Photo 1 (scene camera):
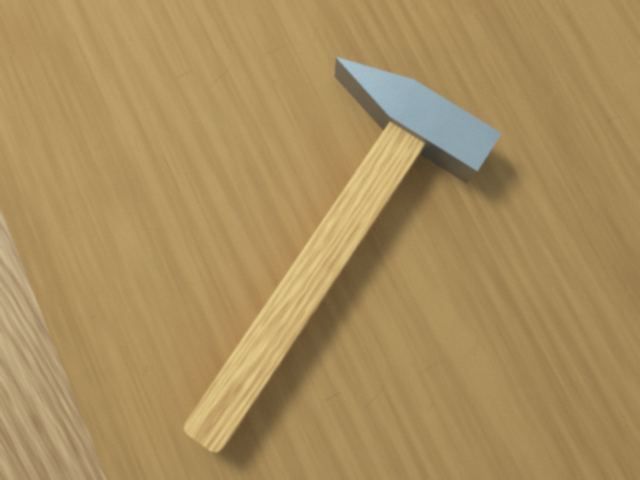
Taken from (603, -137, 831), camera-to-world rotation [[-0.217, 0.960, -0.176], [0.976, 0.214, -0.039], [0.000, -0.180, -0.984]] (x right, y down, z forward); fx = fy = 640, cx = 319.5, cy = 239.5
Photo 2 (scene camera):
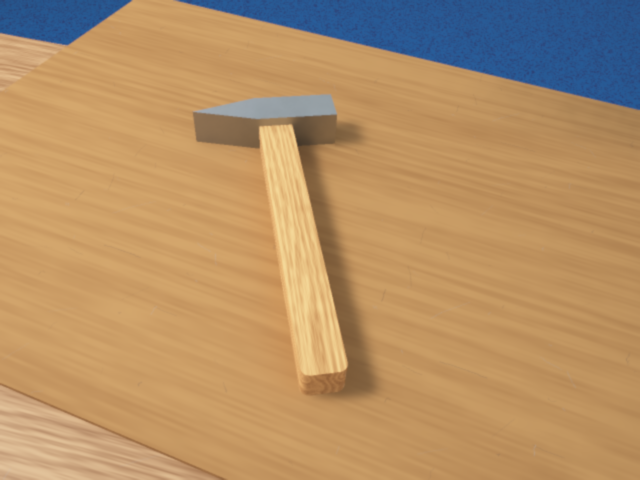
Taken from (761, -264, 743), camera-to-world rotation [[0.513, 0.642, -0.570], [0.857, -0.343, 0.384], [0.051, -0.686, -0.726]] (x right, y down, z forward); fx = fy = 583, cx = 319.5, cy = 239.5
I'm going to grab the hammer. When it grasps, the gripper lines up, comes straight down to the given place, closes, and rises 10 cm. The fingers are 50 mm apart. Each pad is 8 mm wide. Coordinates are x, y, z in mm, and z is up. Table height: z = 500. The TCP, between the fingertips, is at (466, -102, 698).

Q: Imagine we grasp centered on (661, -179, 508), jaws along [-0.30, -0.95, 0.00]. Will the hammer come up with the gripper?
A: No.
